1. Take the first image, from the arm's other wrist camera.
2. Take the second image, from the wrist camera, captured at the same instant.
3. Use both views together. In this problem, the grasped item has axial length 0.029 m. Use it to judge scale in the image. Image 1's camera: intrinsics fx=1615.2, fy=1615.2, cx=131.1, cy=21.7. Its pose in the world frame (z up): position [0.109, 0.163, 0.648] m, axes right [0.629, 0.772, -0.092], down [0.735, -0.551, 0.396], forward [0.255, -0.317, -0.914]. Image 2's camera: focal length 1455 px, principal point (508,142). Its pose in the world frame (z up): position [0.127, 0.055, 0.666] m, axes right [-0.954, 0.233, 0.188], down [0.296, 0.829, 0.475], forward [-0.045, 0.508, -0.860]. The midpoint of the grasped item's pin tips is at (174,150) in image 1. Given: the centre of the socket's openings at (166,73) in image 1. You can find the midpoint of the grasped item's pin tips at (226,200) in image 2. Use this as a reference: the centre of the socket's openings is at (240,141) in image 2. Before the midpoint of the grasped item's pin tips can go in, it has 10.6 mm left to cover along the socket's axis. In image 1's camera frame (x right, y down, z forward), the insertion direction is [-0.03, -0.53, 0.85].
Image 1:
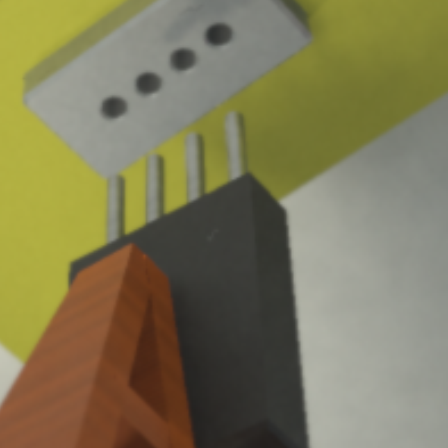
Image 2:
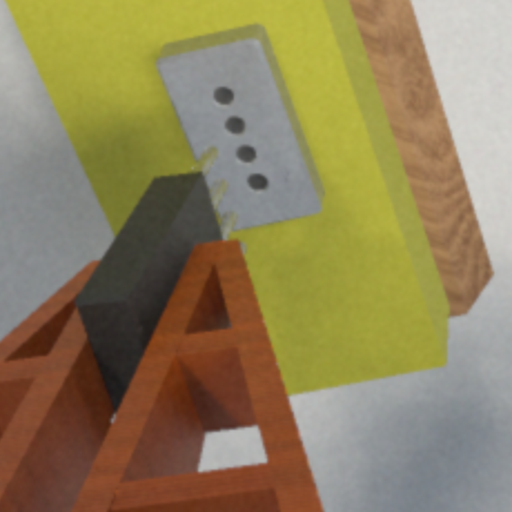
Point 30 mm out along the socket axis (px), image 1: (188,339)
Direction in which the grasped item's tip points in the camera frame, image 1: [0.01, -0.62, 0.78]
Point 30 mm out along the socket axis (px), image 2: (186,327)
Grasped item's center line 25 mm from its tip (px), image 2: (144,352)
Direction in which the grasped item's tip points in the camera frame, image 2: [0.09, -0.45, 0.89]
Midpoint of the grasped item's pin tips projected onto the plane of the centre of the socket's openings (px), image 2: (242,142)
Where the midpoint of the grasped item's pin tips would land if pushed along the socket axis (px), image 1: (167,69)
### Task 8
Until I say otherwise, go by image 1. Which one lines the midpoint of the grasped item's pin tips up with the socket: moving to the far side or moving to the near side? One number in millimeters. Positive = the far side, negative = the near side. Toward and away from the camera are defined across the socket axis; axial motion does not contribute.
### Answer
0.3
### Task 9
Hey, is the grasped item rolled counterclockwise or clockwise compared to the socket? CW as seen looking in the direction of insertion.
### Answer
Clockwise
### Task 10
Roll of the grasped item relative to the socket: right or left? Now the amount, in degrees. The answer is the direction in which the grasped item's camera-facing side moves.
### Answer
Right, 3 degrees
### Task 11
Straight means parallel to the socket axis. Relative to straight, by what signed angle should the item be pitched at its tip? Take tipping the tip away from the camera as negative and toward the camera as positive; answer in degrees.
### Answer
-7°
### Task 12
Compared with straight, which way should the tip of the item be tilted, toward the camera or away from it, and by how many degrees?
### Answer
Away from the camera, 7°
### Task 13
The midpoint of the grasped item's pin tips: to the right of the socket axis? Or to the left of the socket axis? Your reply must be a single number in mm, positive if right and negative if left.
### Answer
0.1
